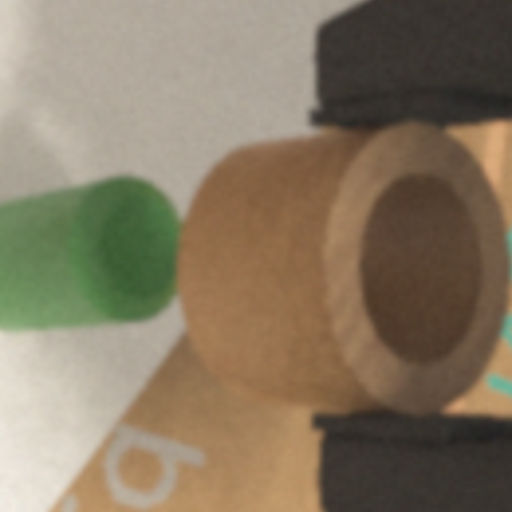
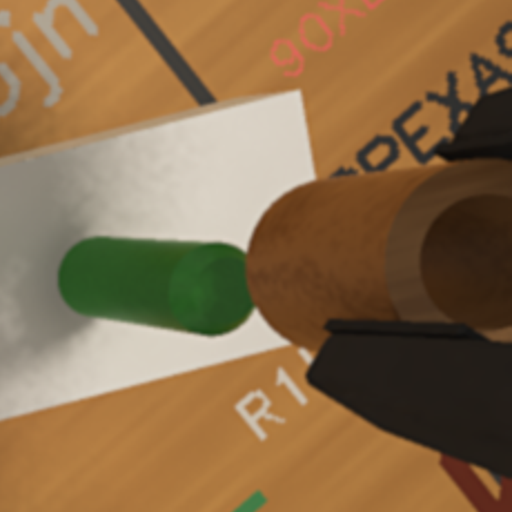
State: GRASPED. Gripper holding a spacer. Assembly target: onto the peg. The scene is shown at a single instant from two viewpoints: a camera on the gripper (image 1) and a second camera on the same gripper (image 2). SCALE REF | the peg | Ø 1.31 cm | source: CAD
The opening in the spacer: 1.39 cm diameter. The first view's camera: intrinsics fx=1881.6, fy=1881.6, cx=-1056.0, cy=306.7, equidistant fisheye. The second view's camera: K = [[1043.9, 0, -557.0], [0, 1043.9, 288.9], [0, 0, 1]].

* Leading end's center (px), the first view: (270, 272)
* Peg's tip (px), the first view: (140, 247)
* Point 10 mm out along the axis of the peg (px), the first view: (199, 238)
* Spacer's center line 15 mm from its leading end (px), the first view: (391, 269)
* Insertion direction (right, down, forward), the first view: [0.08, 0.05, 1.00]
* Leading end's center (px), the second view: (331, 266)
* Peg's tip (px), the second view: (226, 290)
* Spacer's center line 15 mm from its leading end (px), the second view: (453, 263)
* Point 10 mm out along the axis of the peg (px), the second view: (289, 297)
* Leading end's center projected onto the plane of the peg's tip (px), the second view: (222, 258)
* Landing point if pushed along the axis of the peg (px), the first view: (169, 284)

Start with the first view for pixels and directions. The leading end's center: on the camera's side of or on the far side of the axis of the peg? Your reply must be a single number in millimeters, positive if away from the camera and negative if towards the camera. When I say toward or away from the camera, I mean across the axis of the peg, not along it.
2.6

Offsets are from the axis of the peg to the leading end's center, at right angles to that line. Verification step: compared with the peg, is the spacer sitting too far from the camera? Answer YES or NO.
YES

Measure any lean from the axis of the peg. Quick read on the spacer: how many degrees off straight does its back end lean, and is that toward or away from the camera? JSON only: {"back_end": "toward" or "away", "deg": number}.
{"back_end": "away", "deg": 4}

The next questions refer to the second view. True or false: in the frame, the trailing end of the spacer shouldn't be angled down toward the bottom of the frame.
False

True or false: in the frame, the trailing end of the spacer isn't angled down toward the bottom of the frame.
True

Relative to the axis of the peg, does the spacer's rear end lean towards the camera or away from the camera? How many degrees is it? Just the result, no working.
Towards, 3 deg
